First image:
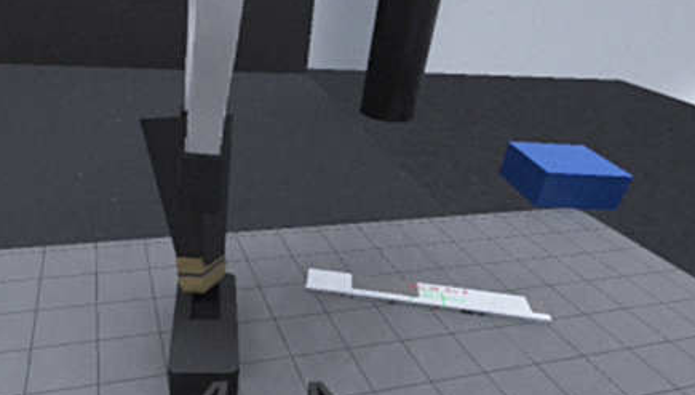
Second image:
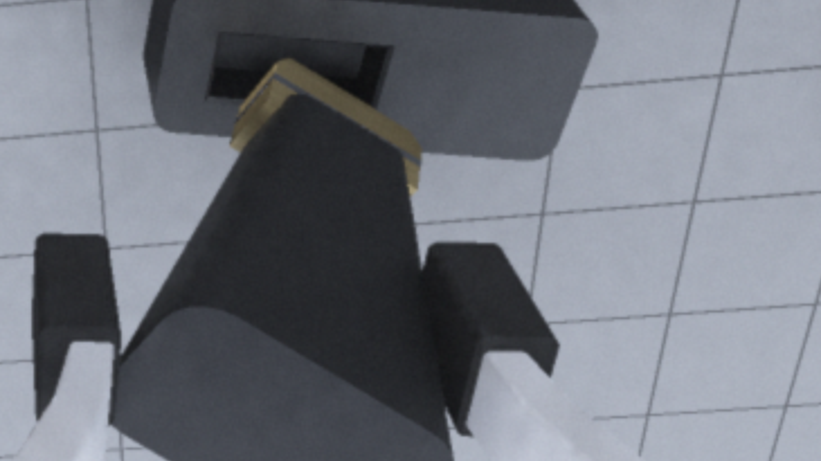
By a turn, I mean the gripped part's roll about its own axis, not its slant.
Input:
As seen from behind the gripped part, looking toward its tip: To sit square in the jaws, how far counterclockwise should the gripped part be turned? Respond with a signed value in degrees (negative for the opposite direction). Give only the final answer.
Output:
25

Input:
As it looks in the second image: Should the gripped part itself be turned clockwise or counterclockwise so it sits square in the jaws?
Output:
Counterclockwise
